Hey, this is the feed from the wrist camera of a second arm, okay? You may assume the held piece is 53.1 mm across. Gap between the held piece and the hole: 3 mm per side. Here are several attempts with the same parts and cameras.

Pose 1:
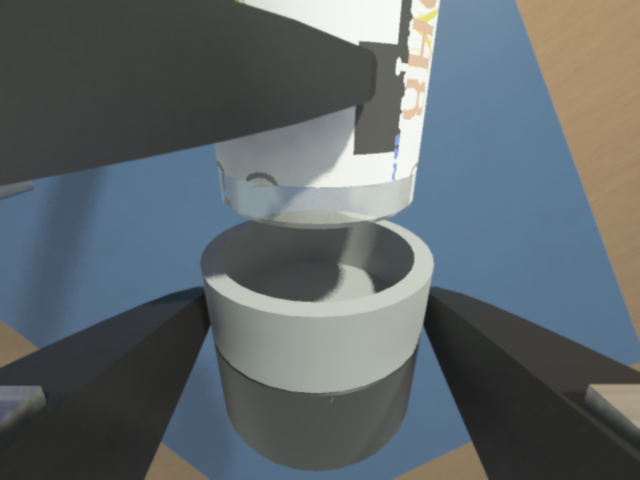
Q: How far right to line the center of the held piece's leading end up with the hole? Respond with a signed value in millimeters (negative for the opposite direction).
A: 0.0

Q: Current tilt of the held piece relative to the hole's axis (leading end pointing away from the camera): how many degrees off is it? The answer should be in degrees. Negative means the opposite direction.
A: 0.0
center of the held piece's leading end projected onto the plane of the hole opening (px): (317, 246)

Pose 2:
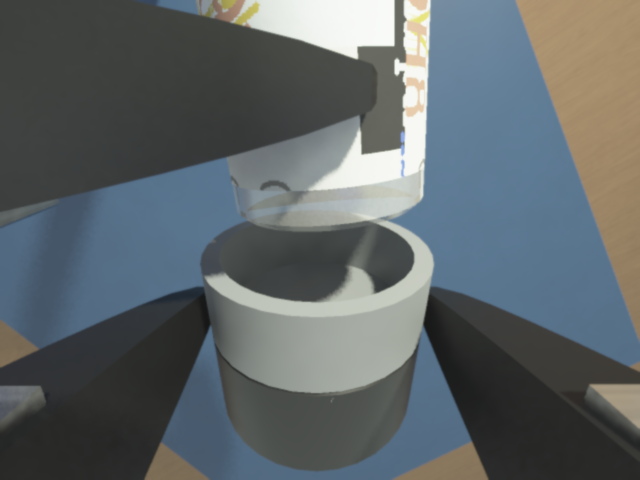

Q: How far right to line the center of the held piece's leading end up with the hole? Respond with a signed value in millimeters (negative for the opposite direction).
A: -3.4

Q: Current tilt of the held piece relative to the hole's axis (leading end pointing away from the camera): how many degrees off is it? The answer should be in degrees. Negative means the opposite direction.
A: -2.8
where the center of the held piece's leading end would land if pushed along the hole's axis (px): (328, 244)

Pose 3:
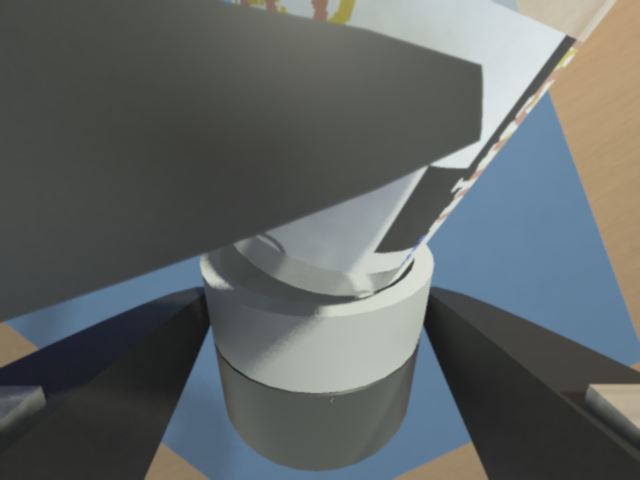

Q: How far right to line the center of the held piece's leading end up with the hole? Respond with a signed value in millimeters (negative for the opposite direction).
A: -0.3

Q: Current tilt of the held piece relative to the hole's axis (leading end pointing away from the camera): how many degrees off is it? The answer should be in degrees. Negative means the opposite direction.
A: 20.6
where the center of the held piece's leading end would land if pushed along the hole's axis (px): (318, 258)

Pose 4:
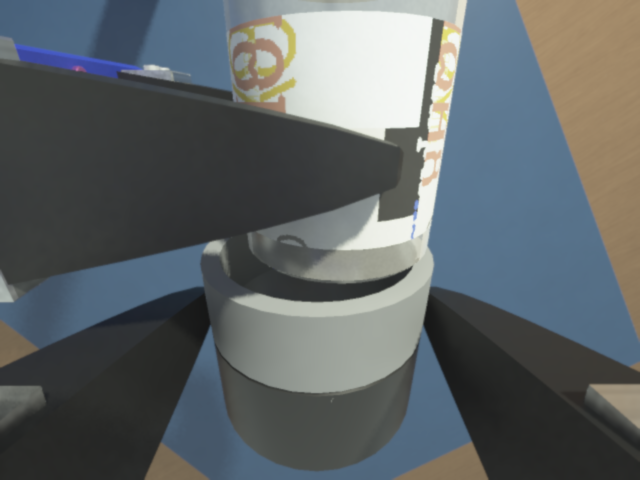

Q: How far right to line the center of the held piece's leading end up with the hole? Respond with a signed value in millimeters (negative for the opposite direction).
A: -5.9

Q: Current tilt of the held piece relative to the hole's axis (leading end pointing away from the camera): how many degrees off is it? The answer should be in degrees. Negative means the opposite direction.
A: -0.1
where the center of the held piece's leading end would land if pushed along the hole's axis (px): (336, 246)
